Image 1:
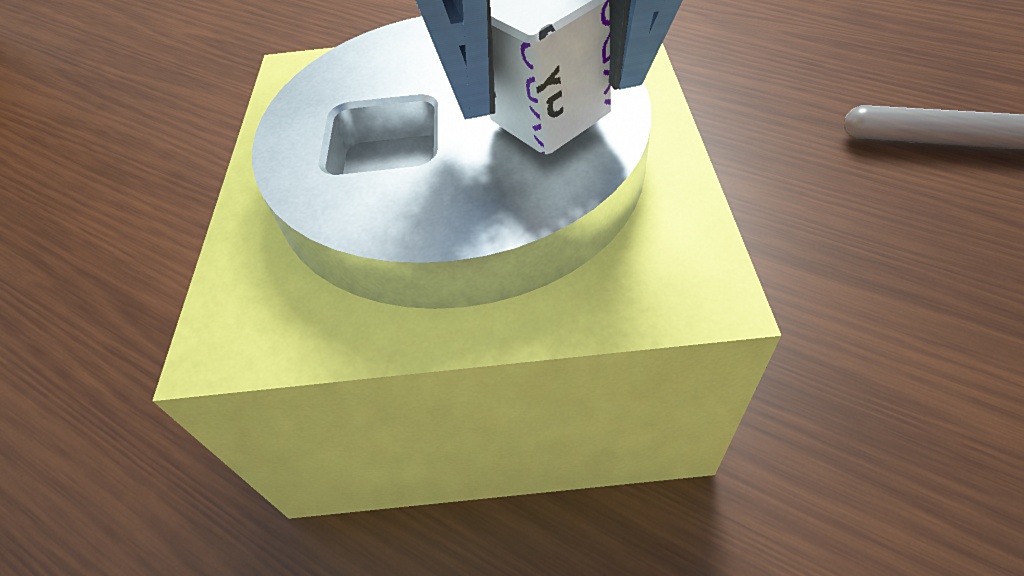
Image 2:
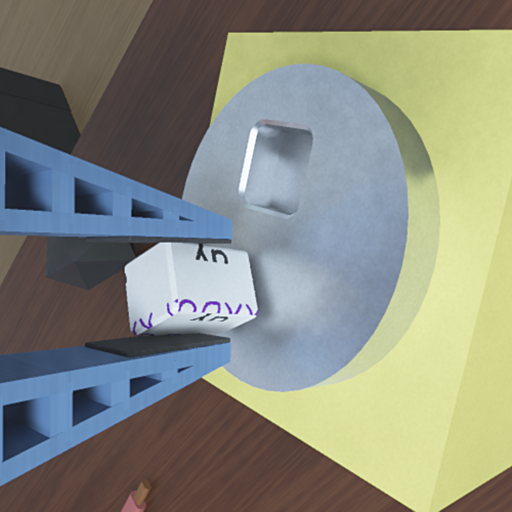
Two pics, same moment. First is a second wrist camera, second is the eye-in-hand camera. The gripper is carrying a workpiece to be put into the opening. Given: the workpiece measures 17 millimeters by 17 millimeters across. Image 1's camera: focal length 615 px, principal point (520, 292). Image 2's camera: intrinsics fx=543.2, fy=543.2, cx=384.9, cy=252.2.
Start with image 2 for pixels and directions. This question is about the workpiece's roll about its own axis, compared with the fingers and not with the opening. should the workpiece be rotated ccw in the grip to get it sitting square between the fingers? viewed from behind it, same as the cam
no
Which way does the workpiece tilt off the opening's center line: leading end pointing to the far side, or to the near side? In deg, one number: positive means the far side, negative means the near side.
1
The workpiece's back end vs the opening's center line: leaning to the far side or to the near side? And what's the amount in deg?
1 degree to the near side
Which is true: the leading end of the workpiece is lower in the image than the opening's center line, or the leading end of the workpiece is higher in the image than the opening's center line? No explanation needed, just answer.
lower
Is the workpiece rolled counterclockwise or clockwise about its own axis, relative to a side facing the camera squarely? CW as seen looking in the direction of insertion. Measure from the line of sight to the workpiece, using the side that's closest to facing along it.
counterclockwise
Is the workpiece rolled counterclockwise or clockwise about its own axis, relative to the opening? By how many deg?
36 degrees counterclockwise
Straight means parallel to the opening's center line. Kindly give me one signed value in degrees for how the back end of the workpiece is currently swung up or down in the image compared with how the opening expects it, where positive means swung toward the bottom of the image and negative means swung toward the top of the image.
-4°
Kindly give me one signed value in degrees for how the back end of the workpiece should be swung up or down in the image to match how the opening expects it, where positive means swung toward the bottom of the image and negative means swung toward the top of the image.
+4°
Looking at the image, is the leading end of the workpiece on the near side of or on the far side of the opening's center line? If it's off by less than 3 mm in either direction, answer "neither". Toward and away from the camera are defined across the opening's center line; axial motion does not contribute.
far side
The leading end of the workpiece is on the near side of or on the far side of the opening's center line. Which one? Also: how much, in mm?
7.4 mm to the far side
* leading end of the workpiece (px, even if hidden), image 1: (550, 116)
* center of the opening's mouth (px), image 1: (380, 132)
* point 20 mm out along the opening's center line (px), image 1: (350, 34)
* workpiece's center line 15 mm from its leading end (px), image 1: (541, 42)
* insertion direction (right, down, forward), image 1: [0.07, 0.61, 0.79]
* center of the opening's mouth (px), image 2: (273, 167)
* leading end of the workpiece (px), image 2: (232, 294)
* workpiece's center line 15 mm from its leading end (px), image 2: (178, 289)
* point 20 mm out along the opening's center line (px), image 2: (202, 149)
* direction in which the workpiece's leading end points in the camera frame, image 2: [0.57, 0.13, 0.81]
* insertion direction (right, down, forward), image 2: [0.59, 0.07, 0.81]
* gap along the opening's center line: 1.8 mm
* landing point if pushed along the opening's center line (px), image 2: (237, 294)
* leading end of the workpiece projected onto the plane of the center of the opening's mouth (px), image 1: (550, 124)
